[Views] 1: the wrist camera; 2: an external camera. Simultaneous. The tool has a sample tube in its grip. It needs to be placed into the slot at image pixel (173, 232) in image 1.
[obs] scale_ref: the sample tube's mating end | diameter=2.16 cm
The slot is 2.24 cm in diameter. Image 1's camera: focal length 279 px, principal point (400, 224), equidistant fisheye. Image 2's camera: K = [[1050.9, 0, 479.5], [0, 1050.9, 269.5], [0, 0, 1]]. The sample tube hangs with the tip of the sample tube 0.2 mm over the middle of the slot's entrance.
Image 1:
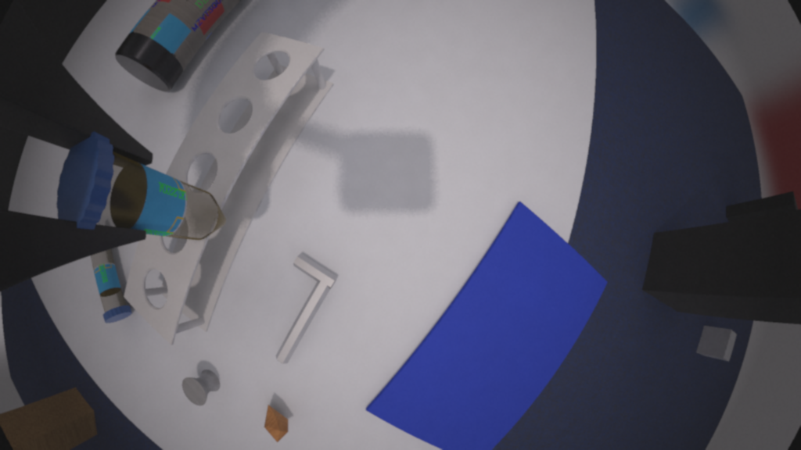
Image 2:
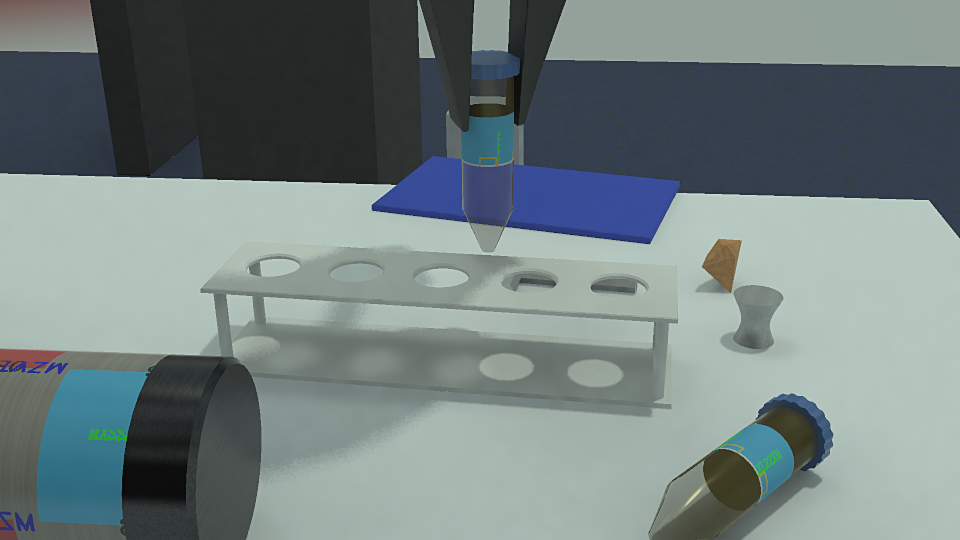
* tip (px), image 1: (221, 220)
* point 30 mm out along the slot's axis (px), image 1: (134, 226)
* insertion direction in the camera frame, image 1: [-0.06, 0.11, 0.99]
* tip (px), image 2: (488, 250)
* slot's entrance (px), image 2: (528, 280)
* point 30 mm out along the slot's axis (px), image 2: (529, 210)
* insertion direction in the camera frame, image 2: [0.01, 0.91, 0.41]
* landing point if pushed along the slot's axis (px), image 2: (488, 250)
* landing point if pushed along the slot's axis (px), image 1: (222, 220)
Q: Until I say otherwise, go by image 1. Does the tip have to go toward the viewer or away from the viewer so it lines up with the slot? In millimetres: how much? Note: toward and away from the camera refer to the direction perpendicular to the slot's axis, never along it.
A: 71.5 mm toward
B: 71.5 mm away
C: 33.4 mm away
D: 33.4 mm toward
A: C
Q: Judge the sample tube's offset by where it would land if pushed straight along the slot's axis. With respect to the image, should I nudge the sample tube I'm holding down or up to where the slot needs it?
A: down
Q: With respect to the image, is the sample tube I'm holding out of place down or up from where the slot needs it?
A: up
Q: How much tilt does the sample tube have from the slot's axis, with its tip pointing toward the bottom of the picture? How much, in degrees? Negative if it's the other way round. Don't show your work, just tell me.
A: 0.0
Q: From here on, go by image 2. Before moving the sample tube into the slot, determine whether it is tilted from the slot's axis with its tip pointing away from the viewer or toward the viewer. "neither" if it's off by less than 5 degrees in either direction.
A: neither
